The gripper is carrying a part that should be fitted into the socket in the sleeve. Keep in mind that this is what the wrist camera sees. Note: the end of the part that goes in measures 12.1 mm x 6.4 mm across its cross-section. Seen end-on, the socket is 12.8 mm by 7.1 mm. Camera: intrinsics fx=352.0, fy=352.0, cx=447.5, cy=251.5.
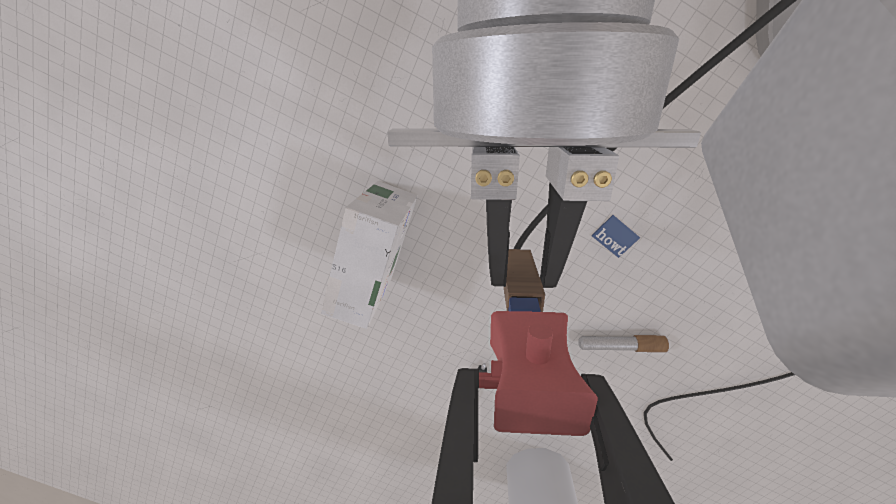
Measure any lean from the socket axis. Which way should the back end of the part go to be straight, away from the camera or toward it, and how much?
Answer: Toward the camera, 2 degrees.
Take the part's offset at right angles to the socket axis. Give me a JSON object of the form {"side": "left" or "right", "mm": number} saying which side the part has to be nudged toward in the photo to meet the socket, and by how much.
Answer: {"side": "right", "mm": 1.3}
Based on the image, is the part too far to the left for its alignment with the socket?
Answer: Yes
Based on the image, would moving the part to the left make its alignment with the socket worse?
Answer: Yes
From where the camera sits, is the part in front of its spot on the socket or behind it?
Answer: in front
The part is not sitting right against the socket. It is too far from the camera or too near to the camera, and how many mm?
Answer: Too near to the camera, by 1.4 mm.
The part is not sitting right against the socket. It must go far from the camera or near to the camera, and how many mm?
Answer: Far from the camera, by 1.4 mm.
